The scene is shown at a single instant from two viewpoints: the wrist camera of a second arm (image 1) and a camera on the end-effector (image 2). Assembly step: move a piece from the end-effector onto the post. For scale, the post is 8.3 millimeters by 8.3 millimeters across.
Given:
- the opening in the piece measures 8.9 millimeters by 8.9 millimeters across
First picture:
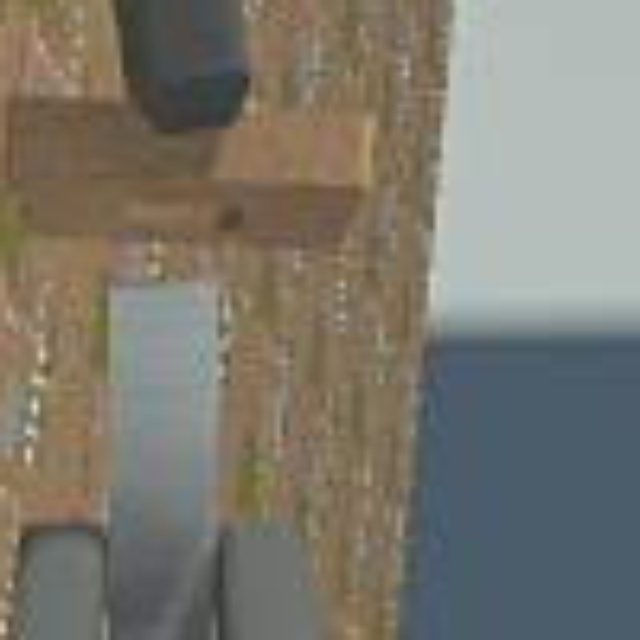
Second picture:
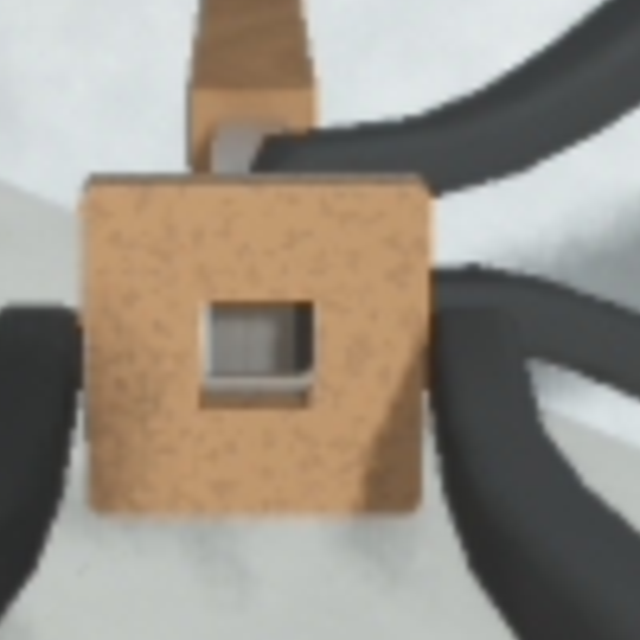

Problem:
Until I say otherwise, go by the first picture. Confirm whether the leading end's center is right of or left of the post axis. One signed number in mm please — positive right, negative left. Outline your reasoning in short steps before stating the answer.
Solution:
Leading end at (184, 216), post at (162, 288)
Gap along the axis ≈ 5.6 mm
Pushed straight on, it lands at (184, 288)
Its miss has a component of 21.9 px right
Scale that way ≈ 12.76 px/mm
Offset = 21.9 / 12.76 = 1.7 mm
Answer: 1.7
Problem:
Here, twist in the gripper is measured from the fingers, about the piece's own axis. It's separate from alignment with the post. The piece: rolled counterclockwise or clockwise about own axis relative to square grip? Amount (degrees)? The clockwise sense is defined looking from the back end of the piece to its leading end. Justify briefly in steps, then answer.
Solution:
Across its leading end, its midline runs from (14, 207) to (354, 225)
Square in the fingers, that would run from (14, 208) to (354, 225)
So it's rolled about 0°
Answer: 0°
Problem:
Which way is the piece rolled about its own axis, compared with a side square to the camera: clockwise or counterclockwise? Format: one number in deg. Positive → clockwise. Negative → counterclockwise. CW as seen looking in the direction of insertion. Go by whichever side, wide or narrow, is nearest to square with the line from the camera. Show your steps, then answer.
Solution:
Across its leading end, its midline runs from (14, 207) to (354, 225)
Square to the camera, that would run from (14, 207) to (353, 225)
So it's rolled about 0°
Answer: 0
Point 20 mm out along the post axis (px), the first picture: (163, 31)
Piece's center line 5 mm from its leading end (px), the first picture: (187, 152)
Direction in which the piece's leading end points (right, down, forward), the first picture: [-0.05, 1.00, 0.04]
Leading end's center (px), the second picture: (254, 335)
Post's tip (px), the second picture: (253, 332)
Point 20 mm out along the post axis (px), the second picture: (253, 422)
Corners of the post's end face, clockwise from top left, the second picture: (211, 292), (295, 292), (294, 371), (211, 371)
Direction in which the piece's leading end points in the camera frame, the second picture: [-0.01, -0.35, 0.94]
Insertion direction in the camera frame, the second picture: [-0.01, -0.39, 0.92]
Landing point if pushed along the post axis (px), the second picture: (253, 313)
